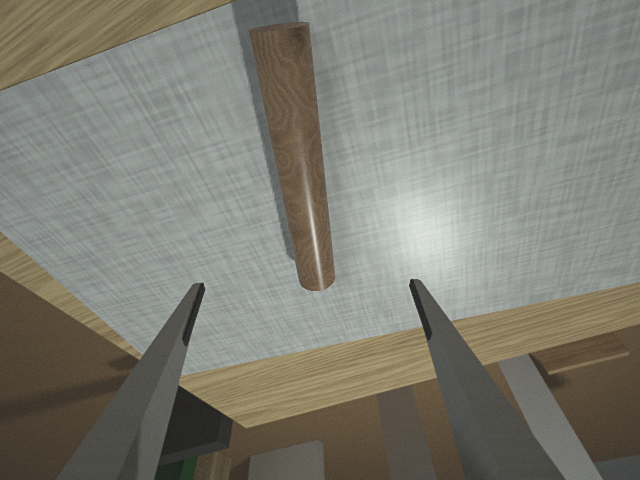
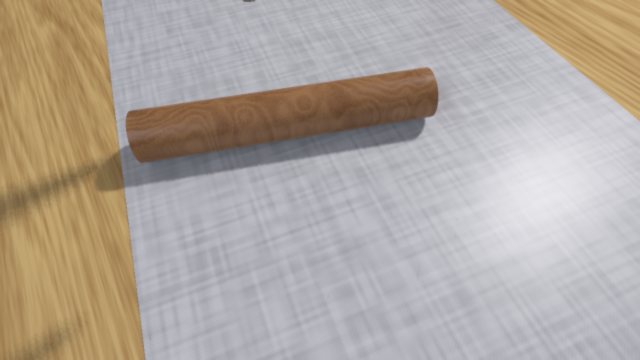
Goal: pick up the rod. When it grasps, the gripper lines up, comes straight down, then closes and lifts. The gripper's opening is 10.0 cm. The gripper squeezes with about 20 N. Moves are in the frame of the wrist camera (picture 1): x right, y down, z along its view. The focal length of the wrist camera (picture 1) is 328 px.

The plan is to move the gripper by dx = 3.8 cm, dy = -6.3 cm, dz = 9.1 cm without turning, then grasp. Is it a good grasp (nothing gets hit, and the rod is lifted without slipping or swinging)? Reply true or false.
false
